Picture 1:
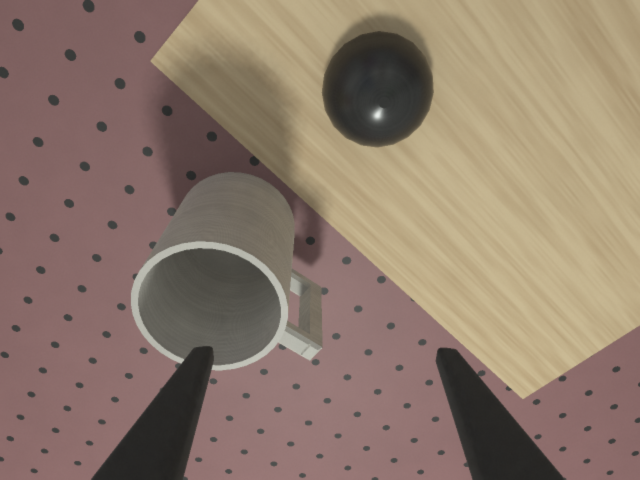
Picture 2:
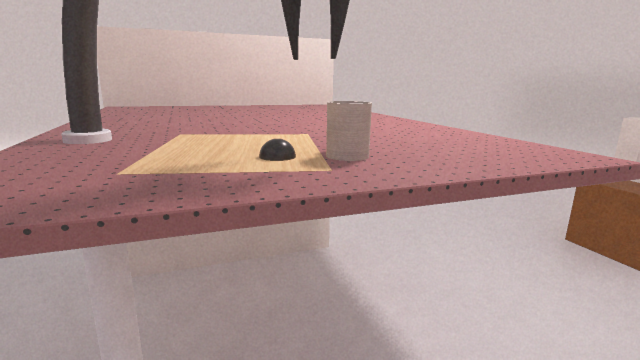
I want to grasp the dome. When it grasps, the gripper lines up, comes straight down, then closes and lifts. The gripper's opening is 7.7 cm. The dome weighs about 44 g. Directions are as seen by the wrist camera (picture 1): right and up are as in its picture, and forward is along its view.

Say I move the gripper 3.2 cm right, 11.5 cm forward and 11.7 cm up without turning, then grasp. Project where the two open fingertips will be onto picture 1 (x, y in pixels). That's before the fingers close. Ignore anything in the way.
(311, 106) and (444, 108)

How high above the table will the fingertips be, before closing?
1.2 cm

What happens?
It's held firmly, and lifts cleanly.

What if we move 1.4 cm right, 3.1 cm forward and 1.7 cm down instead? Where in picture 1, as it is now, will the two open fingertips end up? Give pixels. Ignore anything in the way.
(264, 377) and (453, 378)

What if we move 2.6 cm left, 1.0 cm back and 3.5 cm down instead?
(127, 468) and (364, 469)

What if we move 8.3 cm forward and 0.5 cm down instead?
(248, 325) and (398, 326)

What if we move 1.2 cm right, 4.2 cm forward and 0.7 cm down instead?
(263, 348) and (442, 349)
